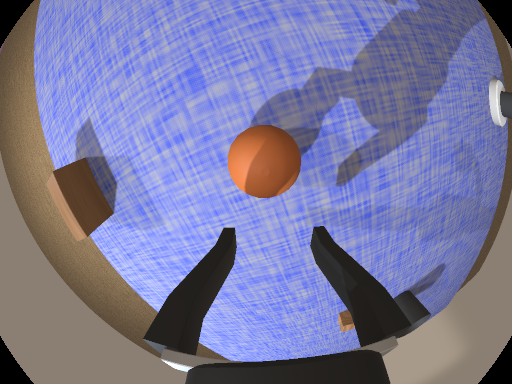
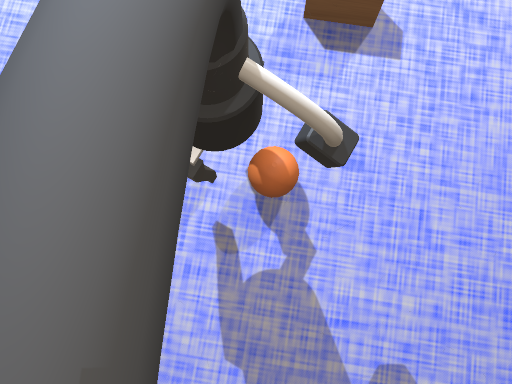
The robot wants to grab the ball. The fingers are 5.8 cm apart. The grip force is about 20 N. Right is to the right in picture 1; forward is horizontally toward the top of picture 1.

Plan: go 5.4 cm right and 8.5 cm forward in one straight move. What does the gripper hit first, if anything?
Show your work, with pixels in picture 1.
Path of the gripper's tip: (274, 238) to (361, 126)
Height above the table: 4.5 cm to 4.5 cm
After 3.3 cm, a finger hits the ball at (258, 194).
Answer: The ball
